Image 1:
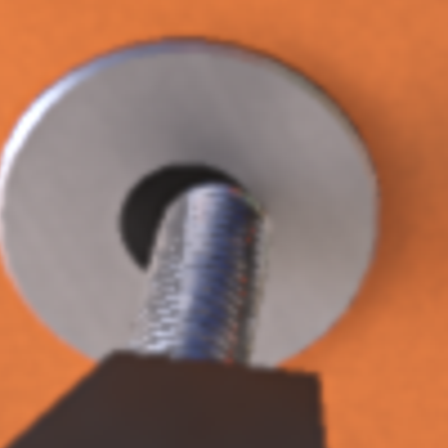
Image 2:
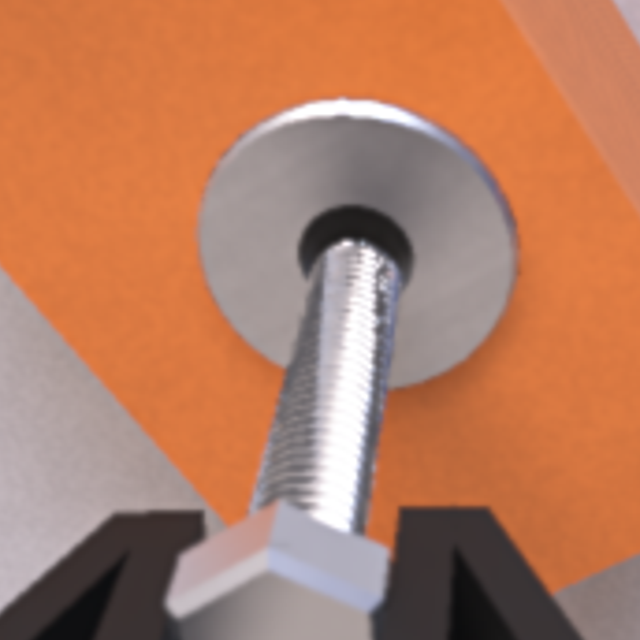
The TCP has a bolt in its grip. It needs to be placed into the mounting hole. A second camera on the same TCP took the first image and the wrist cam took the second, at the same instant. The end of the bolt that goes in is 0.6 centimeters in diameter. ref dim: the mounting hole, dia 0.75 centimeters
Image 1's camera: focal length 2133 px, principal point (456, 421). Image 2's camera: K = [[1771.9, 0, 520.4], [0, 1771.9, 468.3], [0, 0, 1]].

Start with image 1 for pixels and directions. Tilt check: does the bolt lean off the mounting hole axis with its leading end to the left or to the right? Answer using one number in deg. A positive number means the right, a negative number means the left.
5.6
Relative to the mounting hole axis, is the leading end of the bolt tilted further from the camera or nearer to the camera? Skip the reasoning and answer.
Further
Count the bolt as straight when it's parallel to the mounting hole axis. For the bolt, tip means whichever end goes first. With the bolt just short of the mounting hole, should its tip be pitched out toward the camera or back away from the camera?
Out toward the camera
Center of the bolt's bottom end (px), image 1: (218, 232)
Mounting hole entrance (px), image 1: (189, 225)
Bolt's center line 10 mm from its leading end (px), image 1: (198, 315)
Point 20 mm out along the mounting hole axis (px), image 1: (183, 429)
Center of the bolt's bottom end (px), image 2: (356, 283)
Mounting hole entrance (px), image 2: (356, 257)
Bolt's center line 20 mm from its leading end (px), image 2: (326, 429)
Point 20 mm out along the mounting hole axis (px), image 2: (308, 432)
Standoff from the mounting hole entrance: 0.5 mm
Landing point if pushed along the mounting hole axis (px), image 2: (357, 279)
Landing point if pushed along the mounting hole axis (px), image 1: (218, 228)
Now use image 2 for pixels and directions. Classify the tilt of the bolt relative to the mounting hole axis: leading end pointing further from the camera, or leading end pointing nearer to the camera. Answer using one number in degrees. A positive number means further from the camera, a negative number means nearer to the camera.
6.4
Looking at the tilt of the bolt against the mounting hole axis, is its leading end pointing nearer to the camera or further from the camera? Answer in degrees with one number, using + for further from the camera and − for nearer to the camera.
6.4
